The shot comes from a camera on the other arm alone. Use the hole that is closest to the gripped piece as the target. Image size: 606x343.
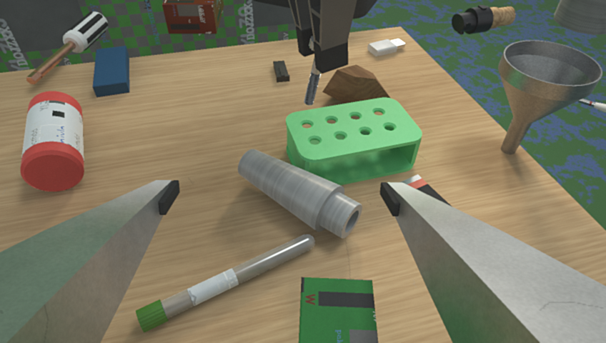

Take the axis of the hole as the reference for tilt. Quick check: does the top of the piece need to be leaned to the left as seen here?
Yes.
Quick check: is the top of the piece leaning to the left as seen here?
No.
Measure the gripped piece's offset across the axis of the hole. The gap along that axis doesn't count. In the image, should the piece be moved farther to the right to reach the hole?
Yes
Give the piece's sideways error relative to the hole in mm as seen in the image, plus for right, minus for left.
-4.8 mm
